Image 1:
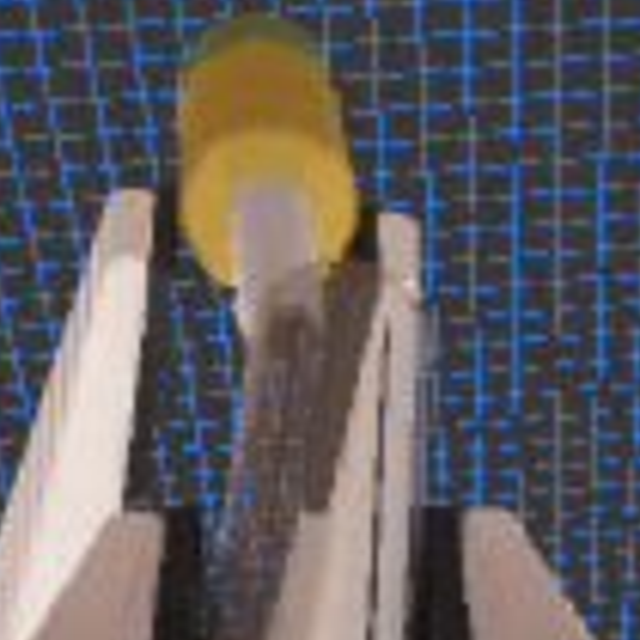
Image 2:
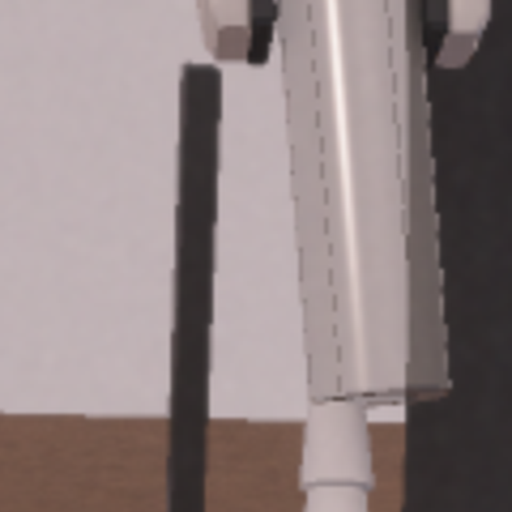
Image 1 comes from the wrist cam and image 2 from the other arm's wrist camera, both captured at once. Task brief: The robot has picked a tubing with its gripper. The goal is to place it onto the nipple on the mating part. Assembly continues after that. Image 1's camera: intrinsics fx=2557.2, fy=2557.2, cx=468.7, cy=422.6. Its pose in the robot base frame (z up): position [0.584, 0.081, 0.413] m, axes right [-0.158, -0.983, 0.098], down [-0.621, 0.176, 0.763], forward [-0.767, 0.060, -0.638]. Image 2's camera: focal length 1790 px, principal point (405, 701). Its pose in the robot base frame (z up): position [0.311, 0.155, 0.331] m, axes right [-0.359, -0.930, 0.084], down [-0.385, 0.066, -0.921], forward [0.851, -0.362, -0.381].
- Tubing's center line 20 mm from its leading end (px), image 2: (361, 165)
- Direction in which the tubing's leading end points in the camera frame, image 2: [0.08, 0.99, 0.06]
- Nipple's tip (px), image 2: (336, 408)
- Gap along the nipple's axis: 1.1 mm
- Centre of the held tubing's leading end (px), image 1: (340, 336)
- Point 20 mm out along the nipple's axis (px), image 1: (296, 449)
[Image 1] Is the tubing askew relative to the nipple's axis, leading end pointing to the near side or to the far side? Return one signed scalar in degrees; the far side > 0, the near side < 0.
-7
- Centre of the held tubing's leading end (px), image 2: (380, 399)
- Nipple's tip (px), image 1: (283, 337)
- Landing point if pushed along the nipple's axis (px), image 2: (380, 411)
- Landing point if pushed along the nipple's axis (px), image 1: (339, 330)
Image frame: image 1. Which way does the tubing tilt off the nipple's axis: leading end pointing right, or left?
Right
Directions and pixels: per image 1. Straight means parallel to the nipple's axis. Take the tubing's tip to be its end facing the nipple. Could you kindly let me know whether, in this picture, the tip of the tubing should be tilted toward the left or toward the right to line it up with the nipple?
The tip should be tilted toward the left.
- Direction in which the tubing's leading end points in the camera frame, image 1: [0.00, -0.50, 0.87]
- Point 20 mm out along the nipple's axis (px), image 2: (336, 183)
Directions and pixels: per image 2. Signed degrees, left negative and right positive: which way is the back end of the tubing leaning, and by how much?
-5°
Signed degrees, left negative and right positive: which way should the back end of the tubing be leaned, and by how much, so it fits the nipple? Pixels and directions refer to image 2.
+5°
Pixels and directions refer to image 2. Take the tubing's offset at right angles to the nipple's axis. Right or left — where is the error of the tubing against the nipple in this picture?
Right
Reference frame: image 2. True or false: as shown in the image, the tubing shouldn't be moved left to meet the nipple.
False
